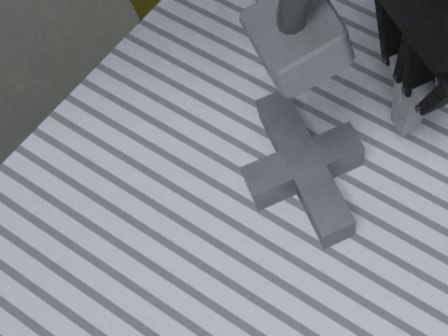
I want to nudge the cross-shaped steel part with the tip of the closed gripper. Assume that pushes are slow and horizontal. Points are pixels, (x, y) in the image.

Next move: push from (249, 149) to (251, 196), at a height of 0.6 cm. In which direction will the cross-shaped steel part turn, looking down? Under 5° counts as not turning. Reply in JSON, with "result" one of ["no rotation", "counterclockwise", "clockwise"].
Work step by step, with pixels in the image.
In the image, it goes mostly down.
The center of mass is at (304, 166).
The push's line passes left of the center of mass.
Pushing down, left of the center of mass, turns it counterclockwise.
Answer: {"result": "counterclockwise"}
